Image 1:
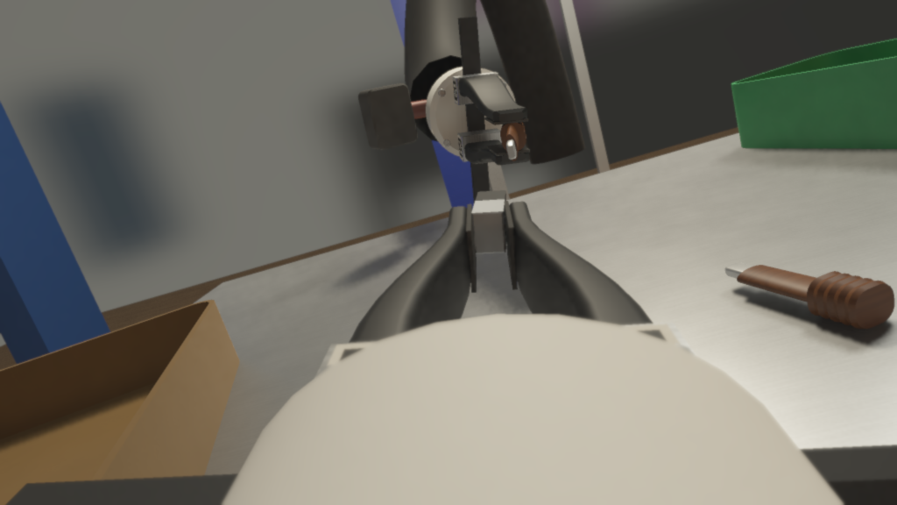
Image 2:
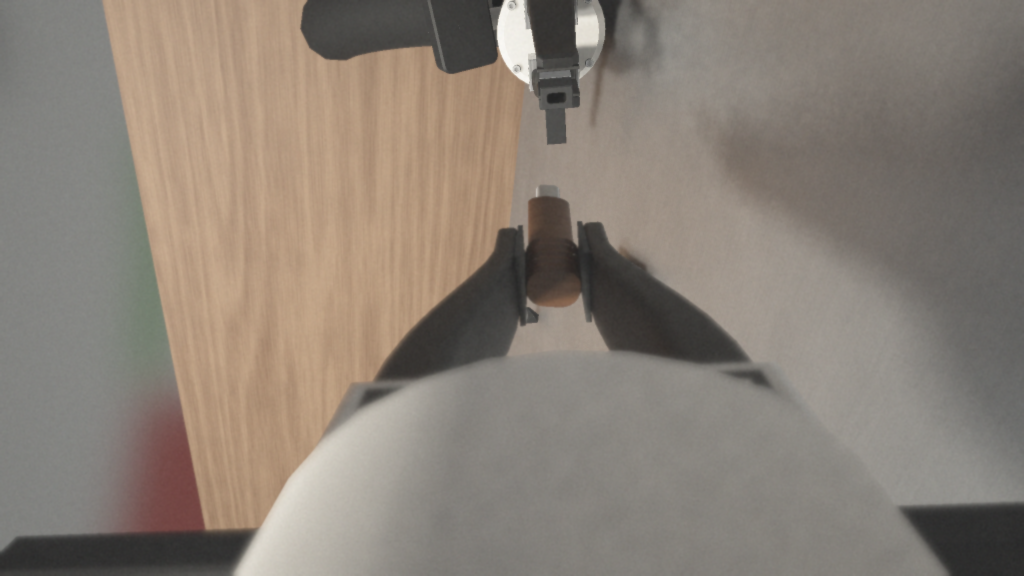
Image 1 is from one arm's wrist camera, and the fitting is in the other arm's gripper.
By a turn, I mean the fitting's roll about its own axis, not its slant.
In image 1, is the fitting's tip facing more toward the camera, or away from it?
Toward

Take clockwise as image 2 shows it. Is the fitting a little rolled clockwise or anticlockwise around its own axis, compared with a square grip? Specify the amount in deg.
Clockwise, 9°
